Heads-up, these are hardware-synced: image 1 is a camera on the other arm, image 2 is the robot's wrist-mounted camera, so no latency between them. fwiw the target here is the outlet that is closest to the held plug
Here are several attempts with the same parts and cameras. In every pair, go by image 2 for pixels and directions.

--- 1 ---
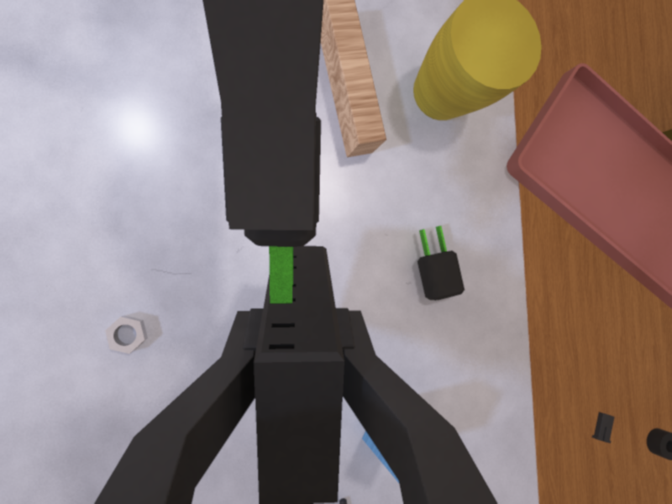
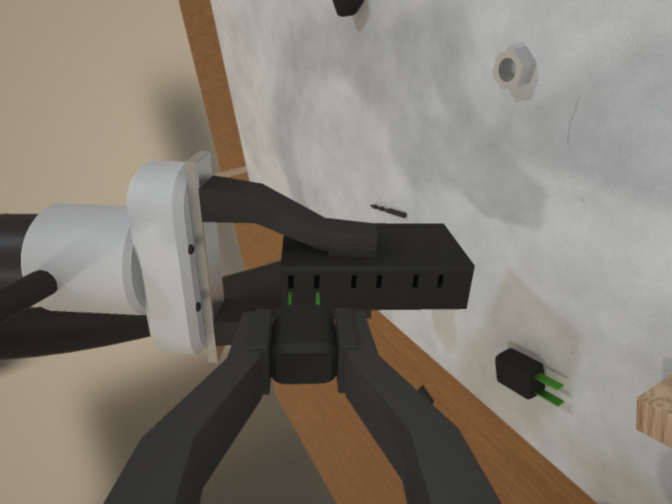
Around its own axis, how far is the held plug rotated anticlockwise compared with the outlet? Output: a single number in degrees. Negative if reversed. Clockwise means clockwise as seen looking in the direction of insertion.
0
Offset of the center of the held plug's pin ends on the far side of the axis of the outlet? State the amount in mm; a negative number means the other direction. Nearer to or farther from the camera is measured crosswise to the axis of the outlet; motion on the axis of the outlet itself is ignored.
0.0
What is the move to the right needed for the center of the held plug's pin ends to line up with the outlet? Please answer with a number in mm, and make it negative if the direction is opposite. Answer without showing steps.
0.0
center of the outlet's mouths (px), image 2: (303, 282)
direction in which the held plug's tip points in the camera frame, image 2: [-0.07, -0.44, 0.90]

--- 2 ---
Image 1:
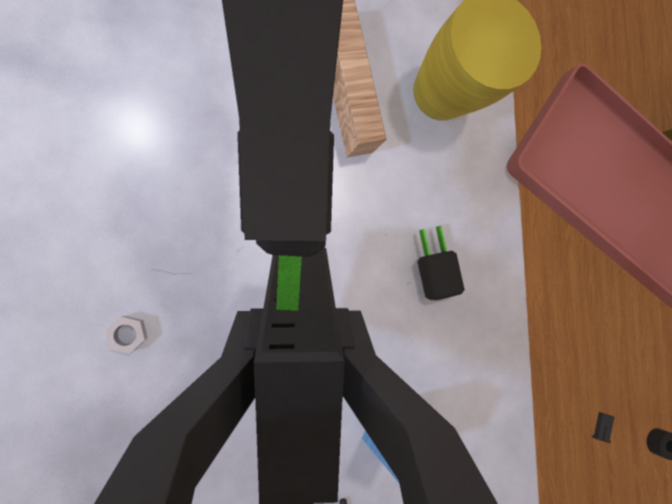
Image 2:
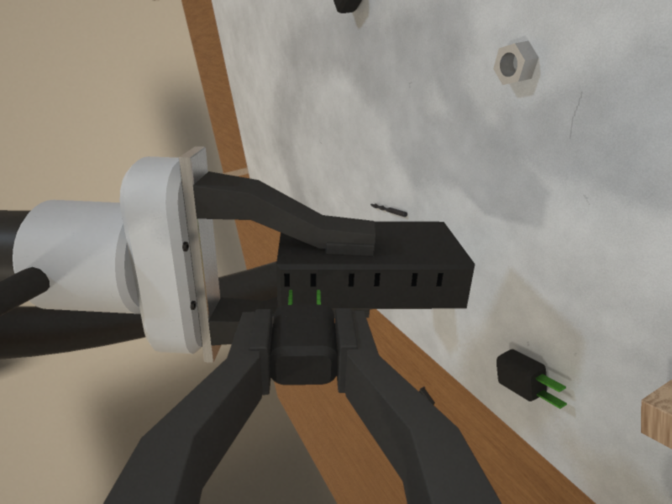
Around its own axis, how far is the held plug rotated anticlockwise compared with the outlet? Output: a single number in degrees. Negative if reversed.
0
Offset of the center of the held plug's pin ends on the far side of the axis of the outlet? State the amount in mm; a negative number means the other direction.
1.6
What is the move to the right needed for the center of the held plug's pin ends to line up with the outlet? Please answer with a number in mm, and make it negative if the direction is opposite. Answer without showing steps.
-2.3
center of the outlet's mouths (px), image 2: (300, 280)
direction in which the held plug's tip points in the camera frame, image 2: [-0.05, -0.49, 0.87]

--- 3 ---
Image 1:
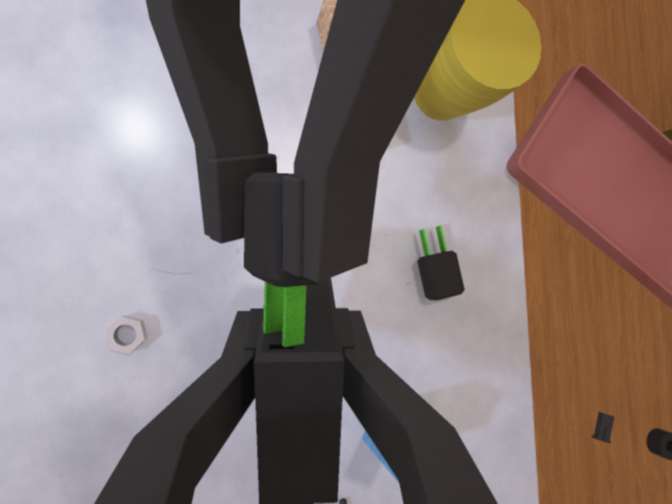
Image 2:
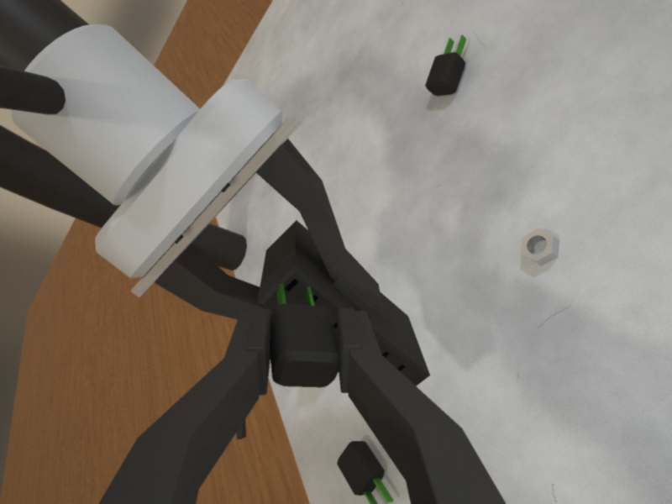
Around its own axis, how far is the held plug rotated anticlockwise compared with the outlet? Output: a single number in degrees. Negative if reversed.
30
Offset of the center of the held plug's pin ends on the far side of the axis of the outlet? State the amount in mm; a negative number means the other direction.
-2.8
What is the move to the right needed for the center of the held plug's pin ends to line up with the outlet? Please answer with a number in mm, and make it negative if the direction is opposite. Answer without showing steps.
3.7
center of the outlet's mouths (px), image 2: (301, 293)
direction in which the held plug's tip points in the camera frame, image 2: [-0.19, -0.58, 0.80]

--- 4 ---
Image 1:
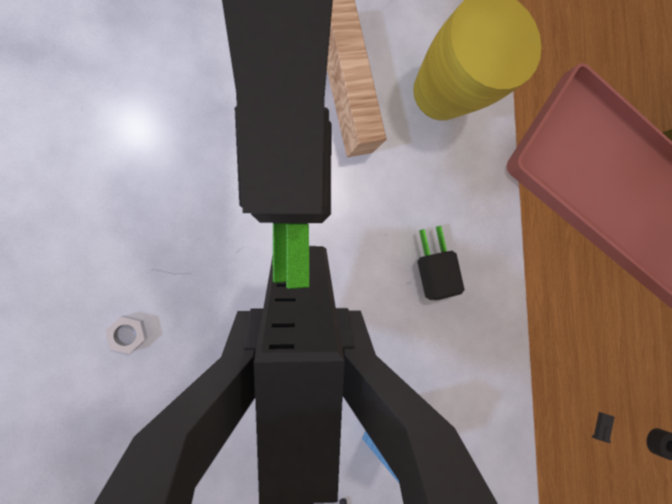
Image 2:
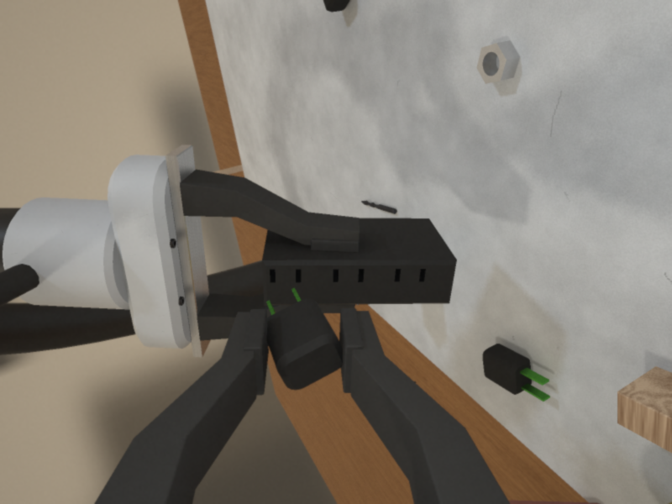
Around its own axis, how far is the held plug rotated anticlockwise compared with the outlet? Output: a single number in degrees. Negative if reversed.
21
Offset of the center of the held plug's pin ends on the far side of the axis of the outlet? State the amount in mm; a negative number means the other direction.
2.5
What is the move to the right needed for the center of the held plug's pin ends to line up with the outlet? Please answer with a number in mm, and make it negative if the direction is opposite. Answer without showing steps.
0.5
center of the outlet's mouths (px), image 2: (285, 275)
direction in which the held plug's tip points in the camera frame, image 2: [-0.34, -0.42, 0.84]
